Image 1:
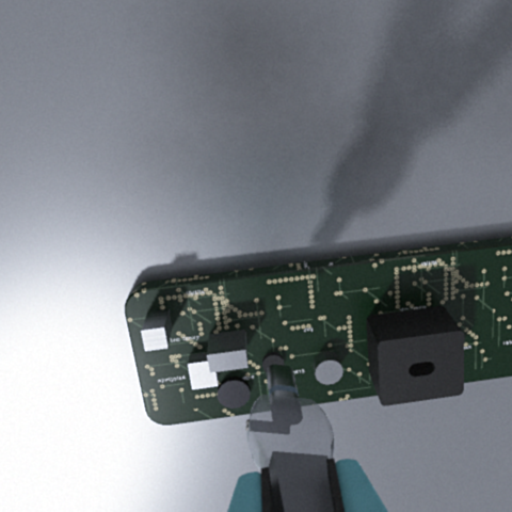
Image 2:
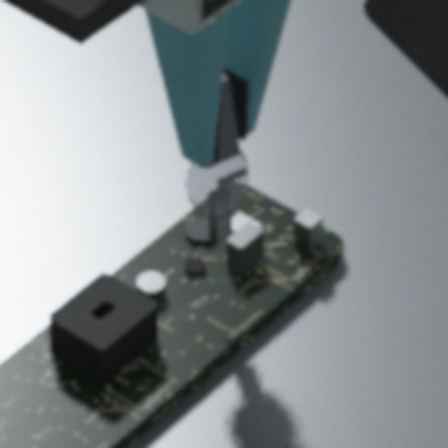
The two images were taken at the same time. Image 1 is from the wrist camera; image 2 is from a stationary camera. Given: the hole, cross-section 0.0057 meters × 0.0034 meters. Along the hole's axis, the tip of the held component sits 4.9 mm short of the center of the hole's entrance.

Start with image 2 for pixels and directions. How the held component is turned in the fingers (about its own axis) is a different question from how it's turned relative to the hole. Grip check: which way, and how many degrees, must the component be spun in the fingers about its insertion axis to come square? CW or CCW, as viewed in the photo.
CCW 18°
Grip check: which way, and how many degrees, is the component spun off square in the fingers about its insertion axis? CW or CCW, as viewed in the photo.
CW 18°
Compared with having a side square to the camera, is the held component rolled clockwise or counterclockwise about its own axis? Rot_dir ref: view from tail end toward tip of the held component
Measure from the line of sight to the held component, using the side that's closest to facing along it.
Counterclockwise
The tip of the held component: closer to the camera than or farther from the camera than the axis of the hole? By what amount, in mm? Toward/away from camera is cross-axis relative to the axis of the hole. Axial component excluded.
17.3 mm farther
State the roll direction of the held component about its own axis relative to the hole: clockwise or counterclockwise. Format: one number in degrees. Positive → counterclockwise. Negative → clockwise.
-18
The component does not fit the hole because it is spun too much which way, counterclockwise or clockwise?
clockwise
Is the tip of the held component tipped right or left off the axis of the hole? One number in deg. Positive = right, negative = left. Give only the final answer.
+3
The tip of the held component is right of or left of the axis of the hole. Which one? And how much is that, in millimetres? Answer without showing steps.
25.2 mm right
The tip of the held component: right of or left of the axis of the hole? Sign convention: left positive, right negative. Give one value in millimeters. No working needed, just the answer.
-25.2
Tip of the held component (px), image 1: (279, 371)
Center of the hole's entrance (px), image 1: (421, 369)
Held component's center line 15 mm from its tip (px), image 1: (289, 426)
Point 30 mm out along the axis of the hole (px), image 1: (483, 483)
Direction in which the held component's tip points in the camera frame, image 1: [-0.14, -0.32, 0.94]
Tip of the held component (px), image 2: (220, 236)
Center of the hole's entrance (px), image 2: (103, 310)
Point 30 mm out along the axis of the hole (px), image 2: (100, 205)
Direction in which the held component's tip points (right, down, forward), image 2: [0.01, 0.77, 0.63]
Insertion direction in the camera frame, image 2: [-0.03, 0.78, 0.62]
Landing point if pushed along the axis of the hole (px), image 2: (220, 253)
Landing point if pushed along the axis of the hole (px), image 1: (277, 356)
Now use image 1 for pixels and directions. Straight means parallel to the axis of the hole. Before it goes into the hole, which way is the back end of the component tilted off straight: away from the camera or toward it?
The back end is tilted 2° away from the camera.
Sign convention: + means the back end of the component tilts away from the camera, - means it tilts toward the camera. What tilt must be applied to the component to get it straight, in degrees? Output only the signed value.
-2
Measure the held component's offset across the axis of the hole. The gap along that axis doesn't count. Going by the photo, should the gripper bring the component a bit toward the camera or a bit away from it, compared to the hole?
A bit away from the camera, 14.0 mm.
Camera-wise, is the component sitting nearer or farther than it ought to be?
nearer
